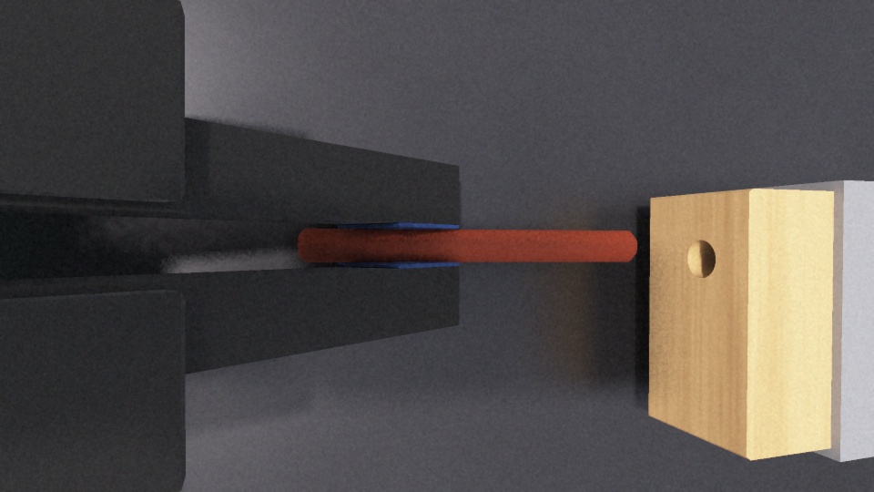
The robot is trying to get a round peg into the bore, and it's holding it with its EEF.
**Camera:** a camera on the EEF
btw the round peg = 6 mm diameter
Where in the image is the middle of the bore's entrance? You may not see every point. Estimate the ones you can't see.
(701,259)
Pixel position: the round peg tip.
(632,246)
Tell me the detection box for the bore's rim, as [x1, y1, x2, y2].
[687, 240, 715, 278]
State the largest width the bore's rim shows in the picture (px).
38 px
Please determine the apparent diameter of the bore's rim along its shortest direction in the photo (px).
28 px
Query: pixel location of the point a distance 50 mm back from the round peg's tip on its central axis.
(369,245)
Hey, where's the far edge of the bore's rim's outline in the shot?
(687,259)
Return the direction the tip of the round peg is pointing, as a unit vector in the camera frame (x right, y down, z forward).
[0.99, 0.00, 0.15]
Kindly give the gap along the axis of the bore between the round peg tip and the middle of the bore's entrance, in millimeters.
8.8 mm
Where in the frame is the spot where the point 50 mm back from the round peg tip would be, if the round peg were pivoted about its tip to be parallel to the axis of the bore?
(376,247)
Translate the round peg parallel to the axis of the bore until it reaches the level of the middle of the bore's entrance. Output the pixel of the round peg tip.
(670,246)
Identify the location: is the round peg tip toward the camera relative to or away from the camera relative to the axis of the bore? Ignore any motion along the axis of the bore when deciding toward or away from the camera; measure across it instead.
Away
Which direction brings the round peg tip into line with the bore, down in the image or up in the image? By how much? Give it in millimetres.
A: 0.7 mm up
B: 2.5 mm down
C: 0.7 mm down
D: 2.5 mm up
B
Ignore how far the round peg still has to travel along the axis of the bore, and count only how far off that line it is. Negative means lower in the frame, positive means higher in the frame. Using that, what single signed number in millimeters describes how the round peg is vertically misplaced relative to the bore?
+2.5 mm
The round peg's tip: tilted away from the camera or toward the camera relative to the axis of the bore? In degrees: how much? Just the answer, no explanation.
Toward, 10 deg
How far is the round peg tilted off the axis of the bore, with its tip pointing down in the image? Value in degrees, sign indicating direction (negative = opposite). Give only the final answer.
1
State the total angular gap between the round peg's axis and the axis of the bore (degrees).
10 deg
